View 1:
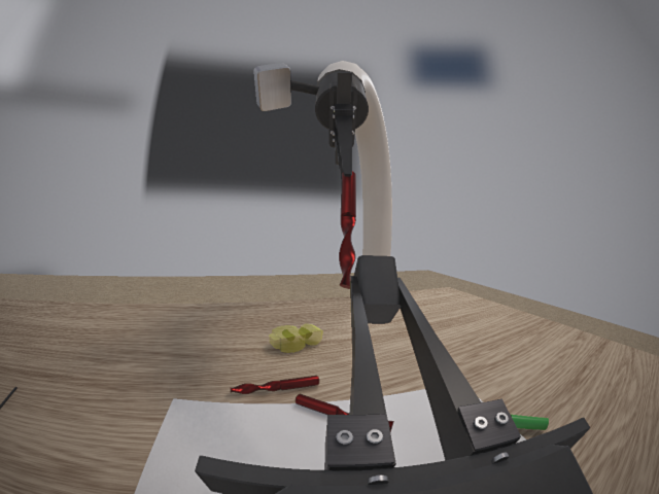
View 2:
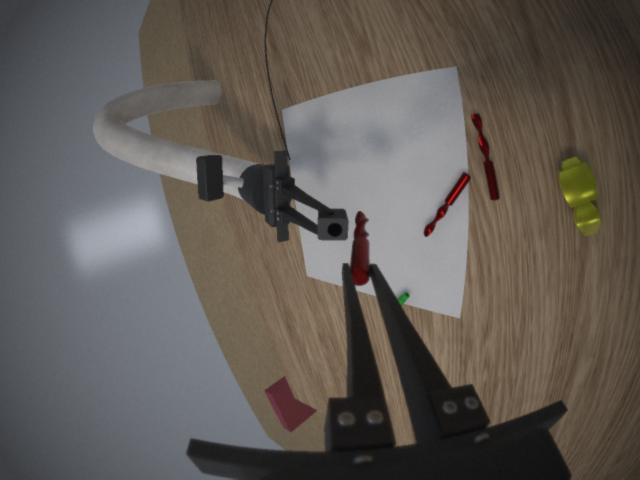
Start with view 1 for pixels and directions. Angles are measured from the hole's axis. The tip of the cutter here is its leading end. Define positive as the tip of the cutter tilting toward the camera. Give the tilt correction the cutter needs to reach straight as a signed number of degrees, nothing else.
8
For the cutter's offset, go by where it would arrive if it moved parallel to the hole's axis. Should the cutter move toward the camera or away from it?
toward
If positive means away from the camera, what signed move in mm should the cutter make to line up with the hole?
-22.2 mm
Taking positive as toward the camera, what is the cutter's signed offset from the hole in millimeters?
-22.2 mm
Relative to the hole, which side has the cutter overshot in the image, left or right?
Left
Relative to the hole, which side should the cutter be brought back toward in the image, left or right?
Right
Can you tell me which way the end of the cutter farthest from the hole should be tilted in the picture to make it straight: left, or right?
Left
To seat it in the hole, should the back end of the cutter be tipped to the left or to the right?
left
